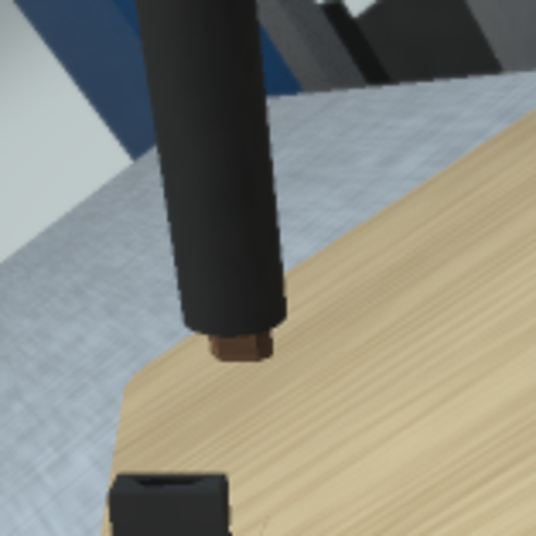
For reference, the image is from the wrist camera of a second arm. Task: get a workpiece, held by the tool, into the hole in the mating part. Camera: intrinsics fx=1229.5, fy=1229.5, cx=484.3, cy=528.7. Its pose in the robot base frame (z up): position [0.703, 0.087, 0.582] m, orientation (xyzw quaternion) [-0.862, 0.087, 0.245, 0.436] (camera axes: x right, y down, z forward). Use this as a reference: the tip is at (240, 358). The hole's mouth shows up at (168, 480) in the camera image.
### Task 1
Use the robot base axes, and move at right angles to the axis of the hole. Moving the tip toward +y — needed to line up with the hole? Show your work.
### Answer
Move to the right ≈ -8.8 mm, along [0.80, 0.28, -0.54]
Move away from the viewer ≈ -8.6 mm, along [-0.35, 0.94, -0.03]
y: -8.8 × 0.28 + -8.6 × 0.94 = -10.5 mm
So: no
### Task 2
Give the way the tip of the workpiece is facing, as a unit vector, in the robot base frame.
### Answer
[-0.49, -0.06, -0.87]
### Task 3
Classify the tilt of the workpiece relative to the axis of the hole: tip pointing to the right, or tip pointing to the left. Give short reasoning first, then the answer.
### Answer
Tip at (240, 358)
30 mm back along its center line: (206, 84)
If it were straight, that would be at (223, 76)
The difference has a component of 18.2 px to the left
At about 10.13 px/mm, that's 18.2 / 10.13 = 1.8 mm
Its rear end leans asin(1.8 / 30) = 3° that way, so its tip points to the right
So: right
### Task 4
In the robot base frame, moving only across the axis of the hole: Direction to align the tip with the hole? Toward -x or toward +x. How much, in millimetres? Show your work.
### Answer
Move to the right ≈ -8.8 mm, along [0.80, 0.28, -0.54]
Move away from the viewer ≈ -8.6 mm, along [-0.35, 0.94, -0.03]
x: -8.8 × 0.8 + -8.6 × -0.35 = -4.0 mm
So: -x, 4.0 mm
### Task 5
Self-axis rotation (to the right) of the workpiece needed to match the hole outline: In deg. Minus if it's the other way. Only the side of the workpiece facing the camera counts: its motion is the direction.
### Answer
6
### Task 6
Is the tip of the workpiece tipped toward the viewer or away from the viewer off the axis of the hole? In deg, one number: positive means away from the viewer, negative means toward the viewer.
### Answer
9
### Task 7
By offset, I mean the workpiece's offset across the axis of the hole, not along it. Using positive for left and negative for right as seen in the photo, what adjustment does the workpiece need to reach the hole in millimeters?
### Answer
+8.8 mm
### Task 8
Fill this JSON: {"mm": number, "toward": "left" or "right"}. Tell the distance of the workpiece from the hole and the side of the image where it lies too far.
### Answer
{"mm": 8.8, "toward": "right"}
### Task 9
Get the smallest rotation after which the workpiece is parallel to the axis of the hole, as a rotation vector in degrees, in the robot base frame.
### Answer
[-8, 1, 5]
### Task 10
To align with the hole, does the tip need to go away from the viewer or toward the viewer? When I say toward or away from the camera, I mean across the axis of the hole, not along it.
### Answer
toward
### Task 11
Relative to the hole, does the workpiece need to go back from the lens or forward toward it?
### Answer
Forward toward the lens, 8.6 mm.
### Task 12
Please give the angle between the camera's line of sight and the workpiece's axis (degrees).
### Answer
64 deg
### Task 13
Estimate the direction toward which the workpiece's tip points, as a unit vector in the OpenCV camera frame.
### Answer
[0.00, 0.83, 0.56]
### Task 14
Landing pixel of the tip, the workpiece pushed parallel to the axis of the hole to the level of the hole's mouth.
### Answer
(246, 447)
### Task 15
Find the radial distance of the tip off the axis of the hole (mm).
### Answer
12.3 mm
